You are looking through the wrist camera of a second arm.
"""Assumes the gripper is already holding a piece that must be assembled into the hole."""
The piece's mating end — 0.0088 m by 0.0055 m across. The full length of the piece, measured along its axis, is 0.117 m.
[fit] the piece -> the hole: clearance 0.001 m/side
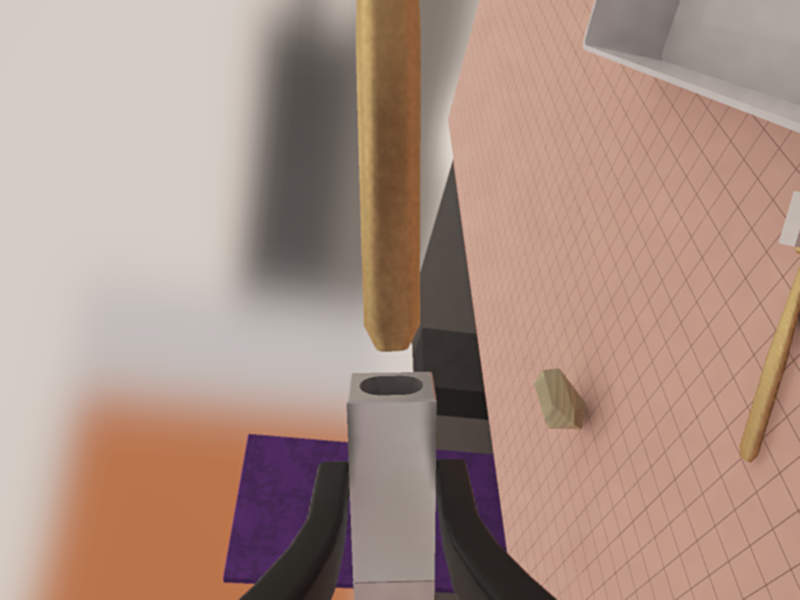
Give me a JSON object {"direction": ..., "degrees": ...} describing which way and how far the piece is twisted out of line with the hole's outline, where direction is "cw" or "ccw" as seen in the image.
{"direction": "ccw", "degrees": 7}
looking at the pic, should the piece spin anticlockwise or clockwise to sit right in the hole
clockwise
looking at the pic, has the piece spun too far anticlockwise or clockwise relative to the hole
anticlockwise
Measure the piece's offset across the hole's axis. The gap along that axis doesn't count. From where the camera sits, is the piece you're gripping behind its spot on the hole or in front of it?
In front
